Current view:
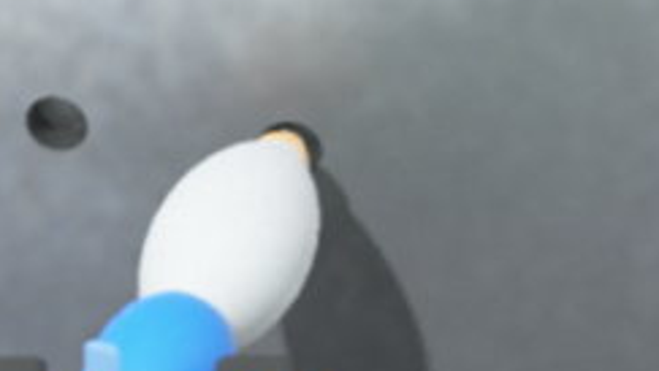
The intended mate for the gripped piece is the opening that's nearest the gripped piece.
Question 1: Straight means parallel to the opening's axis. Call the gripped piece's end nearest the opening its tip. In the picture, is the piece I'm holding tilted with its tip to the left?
No

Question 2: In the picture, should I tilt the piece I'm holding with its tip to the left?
Yes

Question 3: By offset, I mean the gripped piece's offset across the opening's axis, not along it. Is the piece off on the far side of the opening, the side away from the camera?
No

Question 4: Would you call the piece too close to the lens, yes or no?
Yes

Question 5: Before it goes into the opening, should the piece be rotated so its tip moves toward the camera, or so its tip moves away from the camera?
It should be rotated so its tip moves away from the camera.

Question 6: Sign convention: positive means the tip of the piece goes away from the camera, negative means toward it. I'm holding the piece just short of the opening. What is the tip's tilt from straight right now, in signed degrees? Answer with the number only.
-2

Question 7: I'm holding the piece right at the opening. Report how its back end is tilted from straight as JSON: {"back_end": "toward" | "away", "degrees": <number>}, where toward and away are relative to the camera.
{"back_end": "away", "degrees": 2}
